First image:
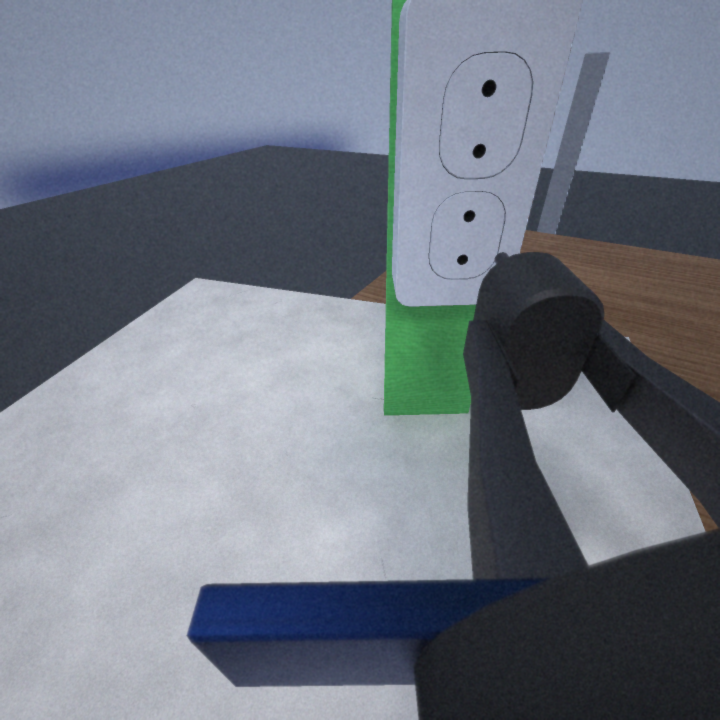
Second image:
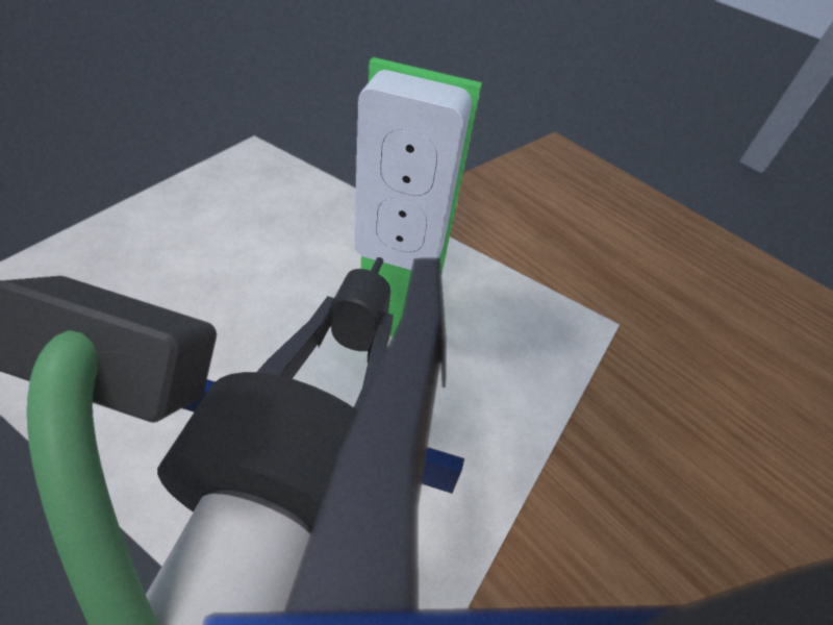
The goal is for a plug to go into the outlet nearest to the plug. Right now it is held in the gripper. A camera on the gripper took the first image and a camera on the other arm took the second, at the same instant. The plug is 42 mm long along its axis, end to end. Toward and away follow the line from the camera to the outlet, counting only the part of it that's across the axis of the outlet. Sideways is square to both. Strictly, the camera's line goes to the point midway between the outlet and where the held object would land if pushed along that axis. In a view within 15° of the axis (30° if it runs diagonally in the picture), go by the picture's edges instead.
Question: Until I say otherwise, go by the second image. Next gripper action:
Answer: It's lined up and straight, so guide it straight in.
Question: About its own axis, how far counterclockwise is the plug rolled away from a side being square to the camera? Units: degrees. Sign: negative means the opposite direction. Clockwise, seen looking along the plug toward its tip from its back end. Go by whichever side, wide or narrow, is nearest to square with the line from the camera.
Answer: 15
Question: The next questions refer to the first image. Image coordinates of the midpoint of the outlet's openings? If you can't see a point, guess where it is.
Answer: [465, 238]
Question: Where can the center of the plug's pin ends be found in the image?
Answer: [494, 284]
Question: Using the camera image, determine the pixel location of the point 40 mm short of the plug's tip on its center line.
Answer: [540, 355]
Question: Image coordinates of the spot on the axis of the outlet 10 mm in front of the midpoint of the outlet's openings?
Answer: [471, 247]
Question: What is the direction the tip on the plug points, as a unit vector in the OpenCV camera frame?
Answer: [0.00, -0.63, 0.78]
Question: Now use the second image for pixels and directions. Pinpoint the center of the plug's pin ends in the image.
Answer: [379, 272]
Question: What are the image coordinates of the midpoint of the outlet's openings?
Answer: [401, 226]
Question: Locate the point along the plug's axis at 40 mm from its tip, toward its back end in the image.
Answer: [354, 324]
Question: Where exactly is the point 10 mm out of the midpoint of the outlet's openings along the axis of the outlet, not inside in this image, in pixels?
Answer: [396, 236]
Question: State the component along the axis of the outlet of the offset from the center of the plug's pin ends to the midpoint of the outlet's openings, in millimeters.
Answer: 42.6 mm
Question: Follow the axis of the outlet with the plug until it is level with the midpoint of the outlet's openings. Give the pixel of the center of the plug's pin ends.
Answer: [401, 226]
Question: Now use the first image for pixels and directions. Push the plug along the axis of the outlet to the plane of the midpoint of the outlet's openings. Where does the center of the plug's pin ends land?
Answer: [466, 238]
